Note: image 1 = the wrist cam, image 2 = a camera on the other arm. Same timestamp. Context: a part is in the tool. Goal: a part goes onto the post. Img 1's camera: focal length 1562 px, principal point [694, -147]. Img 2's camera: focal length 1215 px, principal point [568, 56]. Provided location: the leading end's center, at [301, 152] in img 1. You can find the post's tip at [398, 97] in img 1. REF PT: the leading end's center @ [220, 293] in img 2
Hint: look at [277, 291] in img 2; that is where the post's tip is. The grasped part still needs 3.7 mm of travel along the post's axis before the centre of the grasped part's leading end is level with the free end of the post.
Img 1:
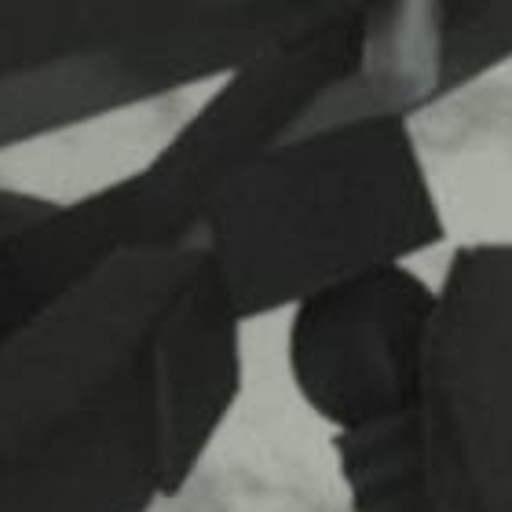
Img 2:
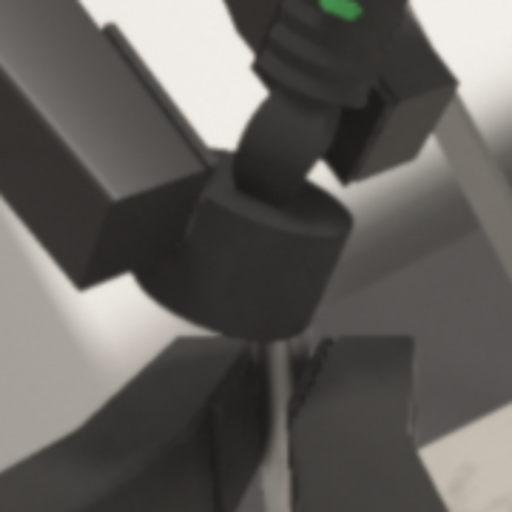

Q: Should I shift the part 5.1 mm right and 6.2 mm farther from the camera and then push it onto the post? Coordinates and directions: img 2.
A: No. Swing the part's tail end 26.1° left, pivoting on its leading end. Then make that move, and slide it straight on.
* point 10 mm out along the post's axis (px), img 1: [387, 224]
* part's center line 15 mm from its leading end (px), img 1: [365, 335]
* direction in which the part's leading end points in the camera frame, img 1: [-0.38, -0.90, 0.20]
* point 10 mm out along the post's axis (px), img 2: [270, 195]
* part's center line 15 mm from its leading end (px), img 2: [286, 143]
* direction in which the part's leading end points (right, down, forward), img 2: [-0.42, 0.90, 0.12]
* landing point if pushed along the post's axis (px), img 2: [224, 330]
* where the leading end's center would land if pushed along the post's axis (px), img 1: [306, 107]

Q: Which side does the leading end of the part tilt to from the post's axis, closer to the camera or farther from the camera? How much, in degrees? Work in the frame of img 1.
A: 9.4° closer
